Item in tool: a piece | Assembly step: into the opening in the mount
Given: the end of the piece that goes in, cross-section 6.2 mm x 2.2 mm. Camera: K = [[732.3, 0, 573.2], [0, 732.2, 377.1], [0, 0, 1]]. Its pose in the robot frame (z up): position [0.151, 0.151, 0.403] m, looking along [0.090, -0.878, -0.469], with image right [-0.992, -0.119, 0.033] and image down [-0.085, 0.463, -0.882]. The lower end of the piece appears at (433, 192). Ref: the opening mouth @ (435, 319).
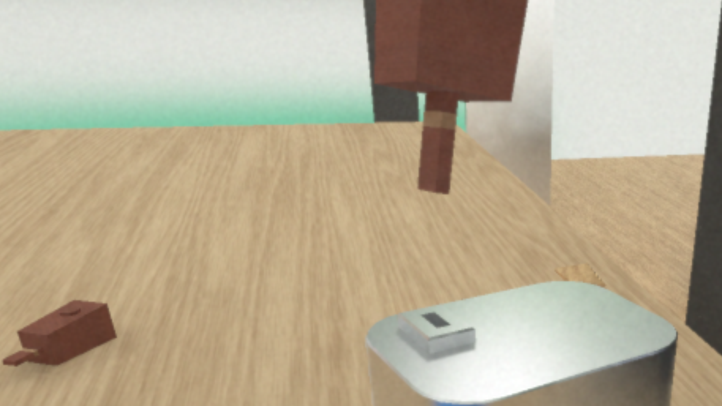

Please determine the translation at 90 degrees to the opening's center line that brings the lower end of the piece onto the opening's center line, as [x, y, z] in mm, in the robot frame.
[3.8, -9.5, 0.0]
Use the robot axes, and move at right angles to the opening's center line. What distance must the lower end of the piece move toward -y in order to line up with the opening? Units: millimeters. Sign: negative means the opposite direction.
9.5
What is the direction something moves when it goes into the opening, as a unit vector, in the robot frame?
[0.00, 0.00, -1.00]
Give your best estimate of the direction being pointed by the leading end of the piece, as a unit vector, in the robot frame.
[0.08, 0.24, -0.97]
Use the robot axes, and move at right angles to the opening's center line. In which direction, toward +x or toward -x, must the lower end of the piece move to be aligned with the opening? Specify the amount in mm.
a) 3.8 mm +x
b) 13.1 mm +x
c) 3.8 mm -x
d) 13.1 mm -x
a
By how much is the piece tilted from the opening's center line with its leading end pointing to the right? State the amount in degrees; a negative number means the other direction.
-9
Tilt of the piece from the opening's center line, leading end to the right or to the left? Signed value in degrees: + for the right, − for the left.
-9
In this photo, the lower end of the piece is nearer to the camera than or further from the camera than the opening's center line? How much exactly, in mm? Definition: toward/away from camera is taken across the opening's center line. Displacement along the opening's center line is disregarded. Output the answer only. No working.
nearer, 10.2 mm
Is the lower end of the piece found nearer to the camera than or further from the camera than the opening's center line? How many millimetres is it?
nearer, 10.2 mm
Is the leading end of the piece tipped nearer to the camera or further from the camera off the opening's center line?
nearer
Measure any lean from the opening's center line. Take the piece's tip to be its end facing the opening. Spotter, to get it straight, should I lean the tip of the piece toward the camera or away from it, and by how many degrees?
Away from the camera, 12°
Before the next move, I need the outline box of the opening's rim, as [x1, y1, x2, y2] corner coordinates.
[420, 311, 451, 328]
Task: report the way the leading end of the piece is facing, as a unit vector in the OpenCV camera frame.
[-0.14, 0.96, 0.25]
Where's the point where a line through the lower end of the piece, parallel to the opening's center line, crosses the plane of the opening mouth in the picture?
(441, 344)
